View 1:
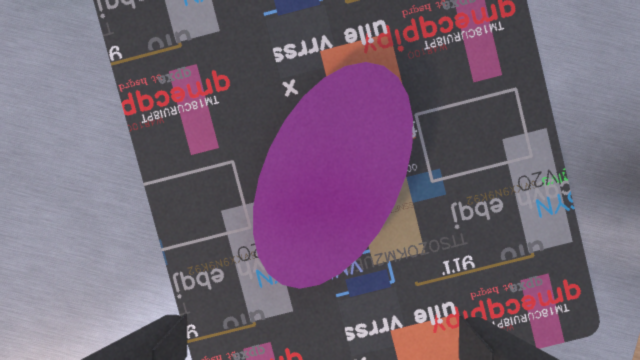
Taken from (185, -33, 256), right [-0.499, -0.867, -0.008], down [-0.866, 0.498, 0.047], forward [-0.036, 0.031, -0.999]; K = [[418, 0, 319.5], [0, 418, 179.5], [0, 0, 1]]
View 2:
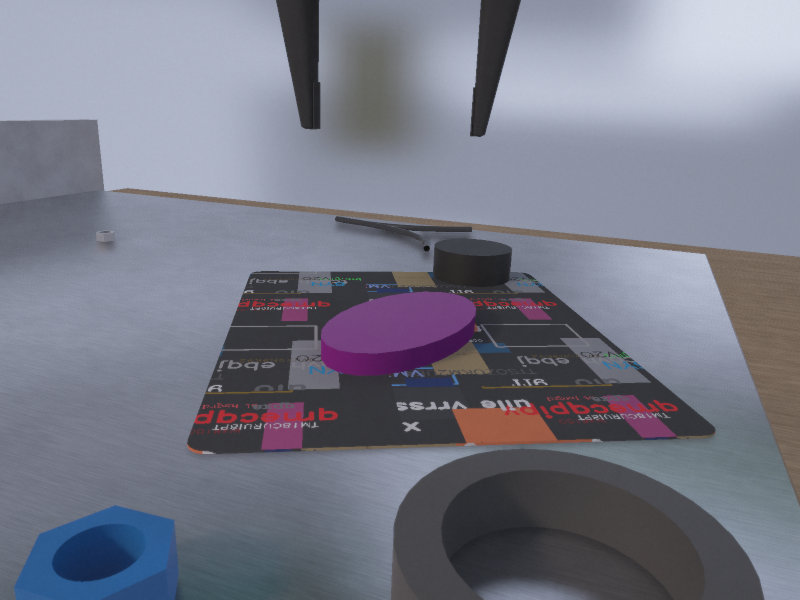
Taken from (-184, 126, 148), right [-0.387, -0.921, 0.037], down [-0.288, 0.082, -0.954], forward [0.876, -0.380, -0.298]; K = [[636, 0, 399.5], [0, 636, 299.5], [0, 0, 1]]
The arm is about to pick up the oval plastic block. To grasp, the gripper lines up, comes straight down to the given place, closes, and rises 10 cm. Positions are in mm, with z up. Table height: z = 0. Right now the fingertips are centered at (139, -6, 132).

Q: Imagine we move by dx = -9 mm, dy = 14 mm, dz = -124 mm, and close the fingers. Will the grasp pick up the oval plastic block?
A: No.

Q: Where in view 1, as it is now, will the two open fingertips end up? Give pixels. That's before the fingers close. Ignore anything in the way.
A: (242, 272) and (379, 272)

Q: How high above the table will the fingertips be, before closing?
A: 8 mm
